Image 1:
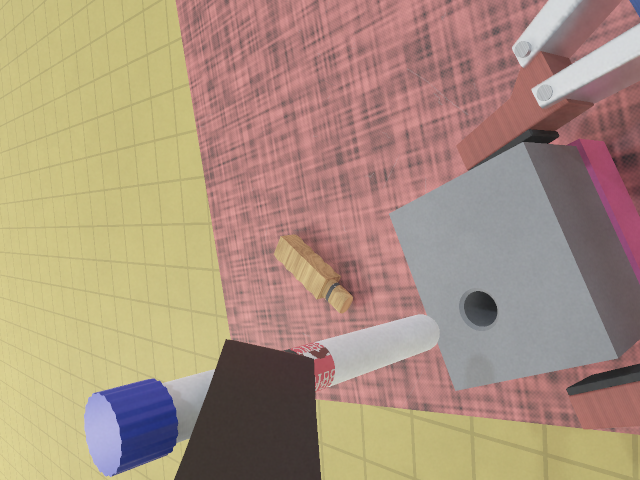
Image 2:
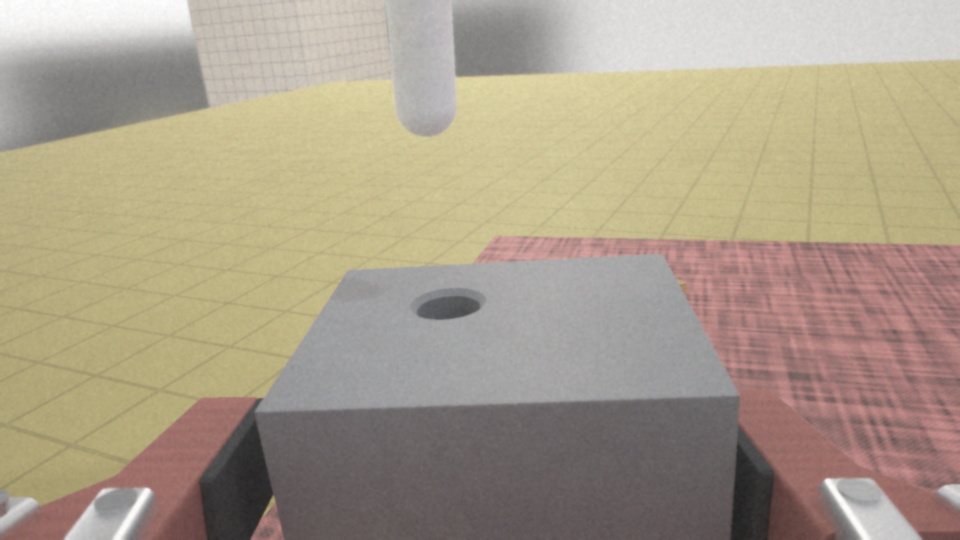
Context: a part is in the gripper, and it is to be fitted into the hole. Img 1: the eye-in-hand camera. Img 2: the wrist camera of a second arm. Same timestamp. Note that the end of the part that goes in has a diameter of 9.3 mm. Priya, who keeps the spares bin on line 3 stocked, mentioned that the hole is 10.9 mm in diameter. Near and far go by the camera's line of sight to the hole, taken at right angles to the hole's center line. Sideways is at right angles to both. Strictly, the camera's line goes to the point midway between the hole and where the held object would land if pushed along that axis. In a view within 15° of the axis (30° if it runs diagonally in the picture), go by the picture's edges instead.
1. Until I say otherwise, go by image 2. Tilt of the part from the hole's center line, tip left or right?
left

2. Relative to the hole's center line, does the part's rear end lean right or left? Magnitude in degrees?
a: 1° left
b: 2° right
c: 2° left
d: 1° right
b

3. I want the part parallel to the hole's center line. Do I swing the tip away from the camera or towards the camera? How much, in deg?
3° towards

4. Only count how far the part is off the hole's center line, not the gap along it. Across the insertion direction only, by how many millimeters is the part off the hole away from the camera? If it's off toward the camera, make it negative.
-1.5 mm

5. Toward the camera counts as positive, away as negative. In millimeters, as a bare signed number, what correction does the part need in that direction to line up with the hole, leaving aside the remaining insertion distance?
-1.5

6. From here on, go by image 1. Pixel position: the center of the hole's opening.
x=478, y=309

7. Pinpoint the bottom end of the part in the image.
x=430, y=329

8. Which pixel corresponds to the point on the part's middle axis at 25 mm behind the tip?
x=372, y=348

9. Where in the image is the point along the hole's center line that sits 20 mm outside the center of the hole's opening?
x=443, y=323

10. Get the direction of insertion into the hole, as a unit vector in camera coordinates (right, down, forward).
[0.70, -0.10, 0.71]

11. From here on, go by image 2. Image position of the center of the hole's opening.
x=447, y=303

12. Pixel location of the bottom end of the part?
x=428, y=135

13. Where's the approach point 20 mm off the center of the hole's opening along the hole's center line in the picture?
x=435, y=188

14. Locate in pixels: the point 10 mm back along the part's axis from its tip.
x=423, y=68

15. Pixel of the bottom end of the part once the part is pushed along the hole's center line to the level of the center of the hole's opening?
x=446, y=306

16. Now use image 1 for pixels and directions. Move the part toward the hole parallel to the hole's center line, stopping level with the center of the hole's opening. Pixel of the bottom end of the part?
x=483, y=308
